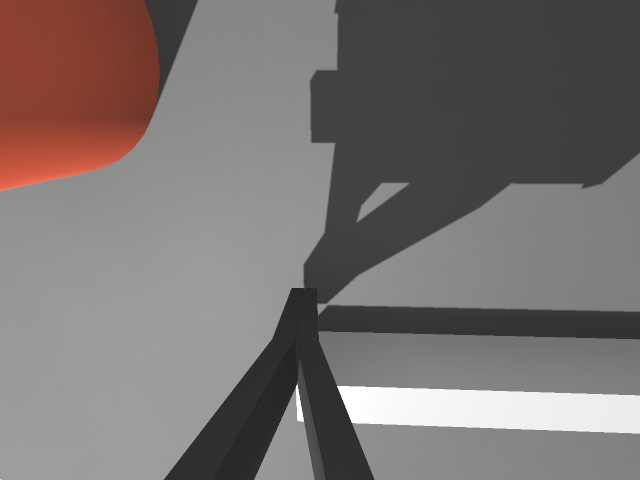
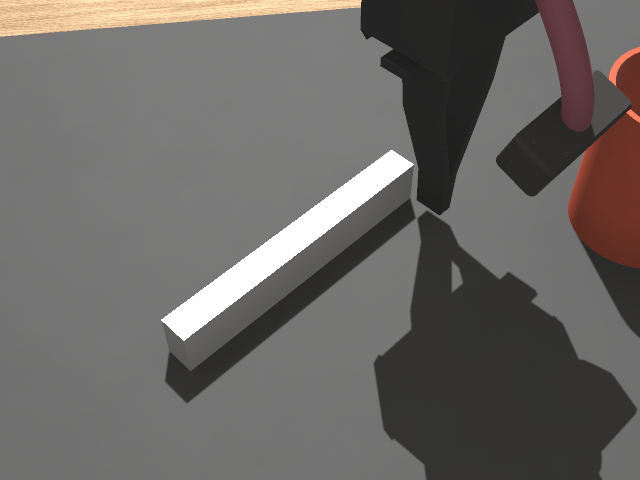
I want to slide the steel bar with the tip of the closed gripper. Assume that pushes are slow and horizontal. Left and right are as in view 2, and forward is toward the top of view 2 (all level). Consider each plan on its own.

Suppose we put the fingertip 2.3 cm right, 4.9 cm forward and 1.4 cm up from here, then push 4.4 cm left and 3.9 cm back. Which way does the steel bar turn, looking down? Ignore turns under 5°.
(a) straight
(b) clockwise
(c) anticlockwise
a

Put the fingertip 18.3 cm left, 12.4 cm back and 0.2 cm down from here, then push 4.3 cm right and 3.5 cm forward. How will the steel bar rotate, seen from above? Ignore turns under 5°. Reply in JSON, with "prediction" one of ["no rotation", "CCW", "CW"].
{"prediction": "no rotation"}
